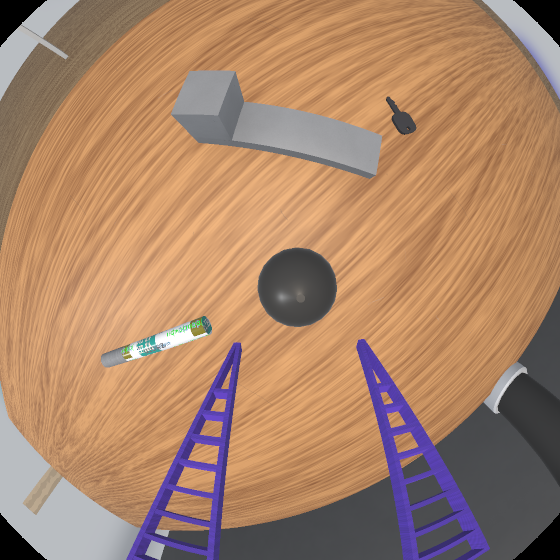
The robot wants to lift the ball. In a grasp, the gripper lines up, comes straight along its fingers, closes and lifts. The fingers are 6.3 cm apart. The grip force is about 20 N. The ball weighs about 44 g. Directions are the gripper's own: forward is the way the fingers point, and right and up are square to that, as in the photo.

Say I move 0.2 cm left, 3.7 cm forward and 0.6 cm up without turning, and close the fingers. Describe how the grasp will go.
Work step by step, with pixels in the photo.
Open fingertips: [244, 296] and [341, 294]
Their height above the table: 3.2 cm
Way in: clear.
The fingers overlap it by 1.9 cm from their tips.
Width at the pads: 4.9 cm
Once gripped, the pads press on it about 15° from head-on.
Weight: about 44 g
Center of mass: [297, 287]
The pads can hold that.
Answer: It's held firmly, and lifts cleanly.
